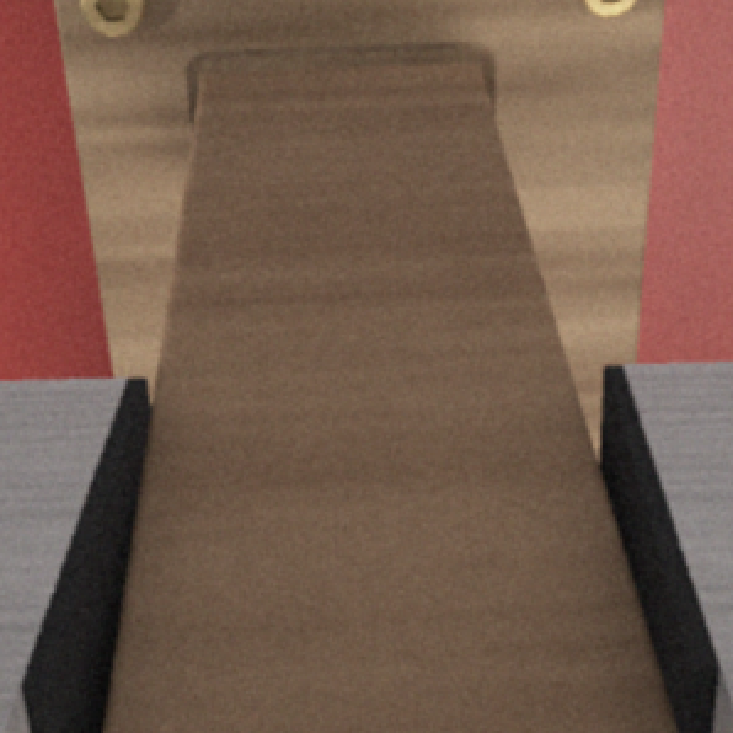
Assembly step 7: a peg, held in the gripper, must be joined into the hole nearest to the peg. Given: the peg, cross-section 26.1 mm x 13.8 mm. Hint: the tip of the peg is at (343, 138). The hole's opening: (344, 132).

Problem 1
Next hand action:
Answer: It's lined up and straight, so slide it straight in.
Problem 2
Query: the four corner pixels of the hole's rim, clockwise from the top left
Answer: (195, 62), (485, 51), (484, 198), (210, 209)
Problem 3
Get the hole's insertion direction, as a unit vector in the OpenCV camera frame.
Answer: [-0.06, -0.58, 0.82]
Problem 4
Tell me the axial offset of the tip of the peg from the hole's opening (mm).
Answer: 2
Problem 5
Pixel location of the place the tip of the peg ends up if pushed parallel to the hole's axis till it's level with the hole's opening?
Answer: (343, 131)
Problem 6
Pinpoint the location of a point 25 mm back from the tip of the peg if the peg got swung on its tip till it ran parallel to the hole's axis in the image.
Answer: (349, 255)
